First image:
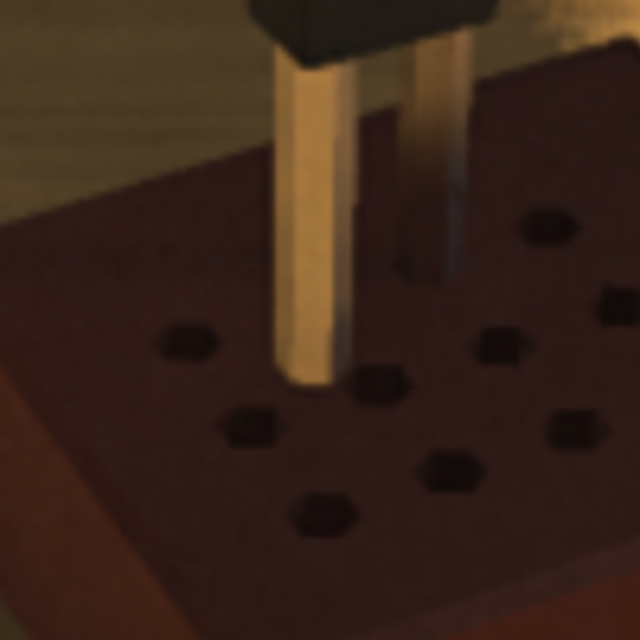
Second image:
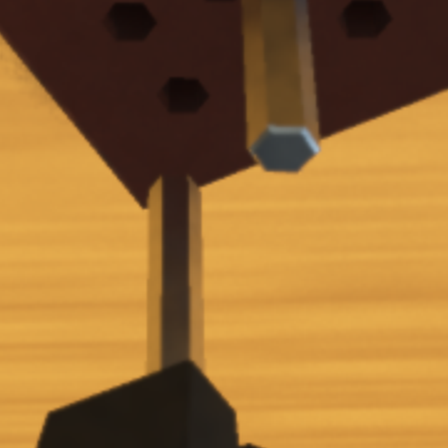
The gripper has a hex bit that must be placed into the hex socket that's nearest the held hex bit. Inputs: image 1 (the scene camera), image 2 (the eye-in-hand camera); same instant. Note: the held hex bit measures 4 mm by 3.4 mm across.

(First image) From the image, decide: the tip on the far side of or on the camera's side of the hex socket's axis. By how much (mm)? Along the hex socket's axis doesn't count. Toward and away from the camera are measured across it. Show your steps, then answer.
The first image: tip at x=312, y=365, hex socket at x=323, y=514
The second image: tip at x=175, y=189, hex socket at x=183, y=95
Let g be the gap along the axis, d the offset away from the first image's camera, and s the offset to the right in the first image
s ≈ -0.6 mm
In the first image it looks 7.8 mm out along the axis: 0.76 g + 0.65 d = 7.8
In the second image it looks 7.0 mm out along the axis: 0.65 g - 0.76 d - 0.02 s = 7.0
Solving: g = 10.5 mm, d = -0.2 mm
Answer: camera's side, 0.2 mm
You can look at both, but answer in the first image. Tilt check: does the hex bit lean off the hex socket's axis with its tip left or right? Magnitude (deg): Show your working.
Tip at x=312, y=365
10 mm back along its center line: x=314, y=210
If it were straight, that would be at x=313, y=211
The difference has a component of 1.5 px right
At about 19.64 px/mm, that's 1.5 / 19.64 = 0.1 mm
Its back end leans asin(0.1 / 10) = 1° that way, so its tip points left
Answer: left, 1°
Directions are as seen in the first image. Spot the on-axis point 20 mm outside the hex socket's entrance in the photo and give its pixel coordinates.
x=324, y=216
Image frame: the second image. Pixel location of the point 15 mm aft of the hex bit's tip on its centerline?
x=175, y=342
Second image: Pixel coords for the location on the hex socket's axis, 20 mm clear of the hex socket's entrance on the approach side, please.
x=182, y=280
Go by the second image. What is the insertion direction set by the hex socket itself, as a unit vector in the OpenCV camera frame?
[0.01, -0.72, 0.70]
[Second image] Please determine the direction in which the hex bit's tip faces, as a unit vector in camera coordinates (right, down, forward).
[0.01, -0.72, 0.70]
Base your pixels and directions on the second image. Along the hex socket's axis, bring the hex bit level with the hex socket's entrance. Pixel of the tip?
x=175, y=97
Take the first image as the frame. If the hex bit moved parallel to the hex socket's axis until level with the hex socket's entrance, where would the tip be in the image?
x=312, y=517
